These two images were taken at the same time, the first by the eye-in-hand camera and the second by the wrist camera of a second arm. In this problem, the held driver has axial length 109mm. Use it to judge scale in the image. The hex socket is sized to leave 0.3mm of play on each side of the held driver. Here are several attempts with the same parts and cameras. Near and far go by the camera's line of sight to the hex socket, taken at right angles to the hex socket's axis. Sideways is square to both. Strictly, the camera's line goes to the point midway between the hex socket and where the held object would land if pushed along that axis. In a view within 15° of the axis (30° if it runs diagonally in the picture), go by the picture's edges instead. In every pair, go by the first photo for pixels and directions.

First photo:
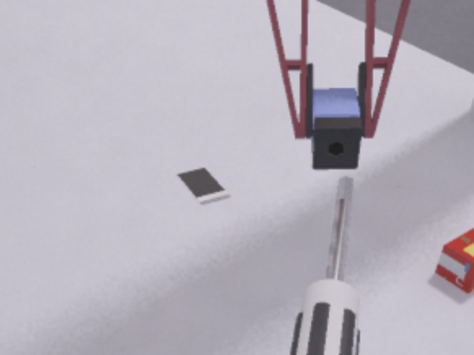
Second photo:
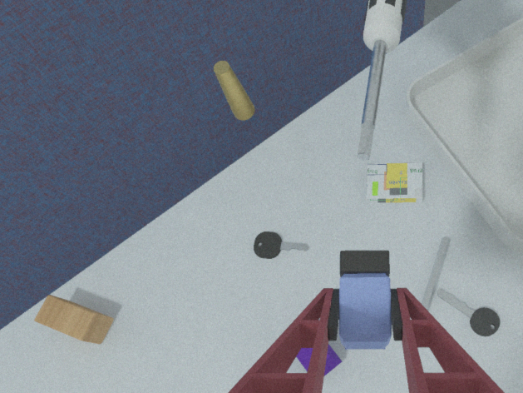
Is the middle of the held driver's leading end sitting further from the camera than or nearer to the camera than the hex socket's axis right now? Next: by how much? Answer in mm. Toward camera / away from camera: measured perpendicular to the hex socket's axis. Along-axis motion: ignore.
Nearer, 9 mm
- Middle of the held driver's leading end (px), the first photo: (346, 182)

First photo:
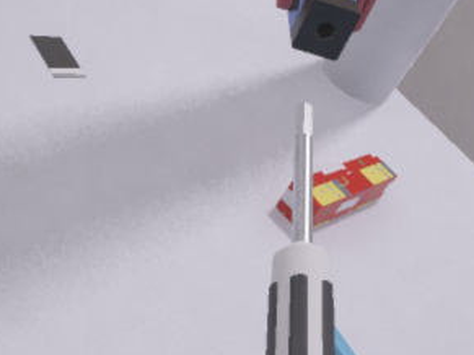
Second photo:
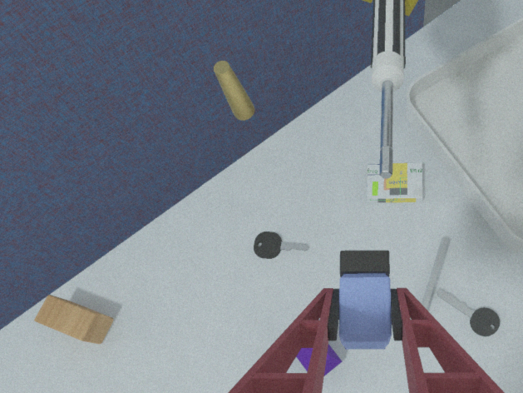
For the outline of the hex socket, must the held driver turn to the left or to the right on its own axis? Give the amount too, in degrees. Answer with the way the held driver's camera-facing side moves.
Right, 22°
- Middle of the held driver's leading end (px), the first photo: (303, 108)

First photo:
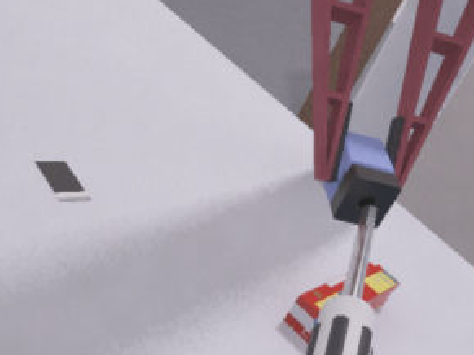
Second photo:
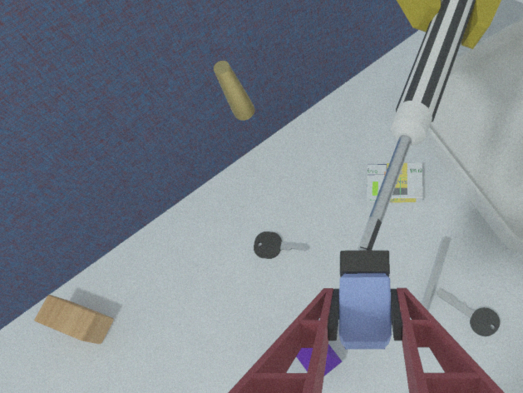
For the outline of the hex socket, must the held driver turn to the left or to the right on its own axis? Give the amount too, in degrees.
Right, 21°
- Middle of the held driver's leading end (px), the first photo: (369, 210)

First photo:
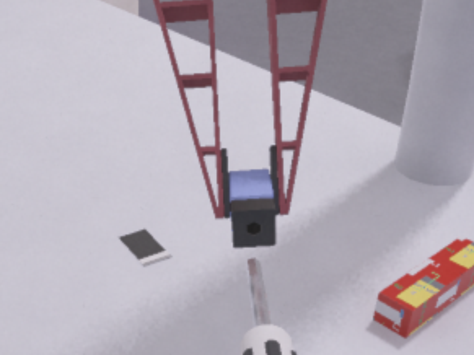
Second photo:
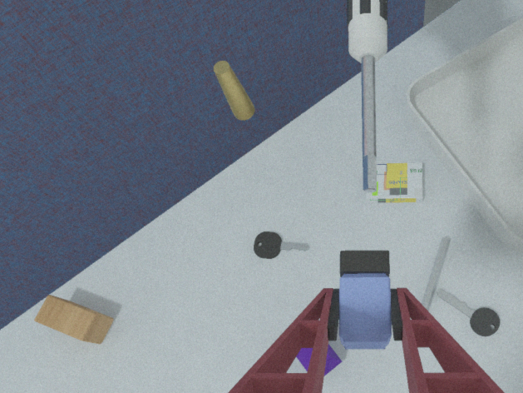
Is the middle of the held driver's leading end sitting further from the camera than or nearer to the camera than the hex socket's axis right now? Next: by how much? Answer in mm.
Nearer, 3 mm
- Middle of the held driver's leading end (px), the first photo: (252, 263)
